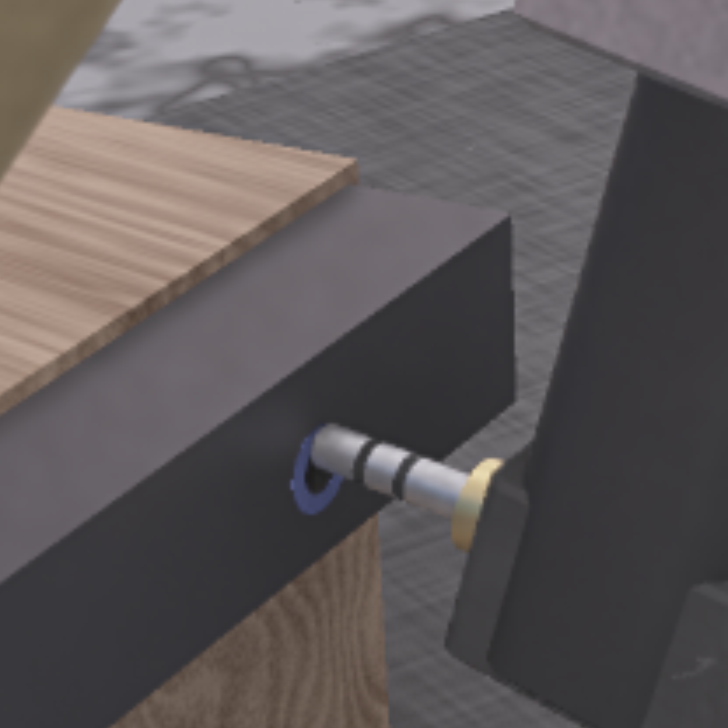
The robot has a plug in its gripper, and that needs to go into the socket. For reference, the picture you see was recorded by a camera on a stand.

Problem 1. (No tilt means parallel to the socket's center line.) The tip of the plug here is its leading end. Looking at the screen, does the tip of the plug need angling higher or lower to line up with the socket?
Lower

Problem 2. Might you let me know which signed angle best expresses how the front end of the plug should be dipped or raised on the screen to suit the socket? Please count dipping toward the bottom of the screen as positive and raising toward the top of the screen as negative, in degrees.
+6°

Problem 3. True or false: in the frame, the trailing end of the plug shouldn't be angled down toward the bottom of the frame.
True

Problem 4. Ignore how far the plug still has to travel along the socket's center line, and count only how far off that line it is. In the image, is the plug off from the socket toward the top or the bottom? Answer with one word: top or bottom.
top

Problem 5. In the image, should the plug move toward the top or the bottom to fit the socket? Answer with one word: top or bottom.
bottom

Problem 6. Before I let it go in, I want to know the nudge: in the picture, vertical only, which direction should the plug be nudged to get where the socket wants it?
Down

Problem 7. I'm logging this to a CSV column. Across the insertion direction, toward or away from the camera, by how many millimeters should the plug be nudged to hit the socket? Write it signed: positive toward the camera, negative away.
-1.4
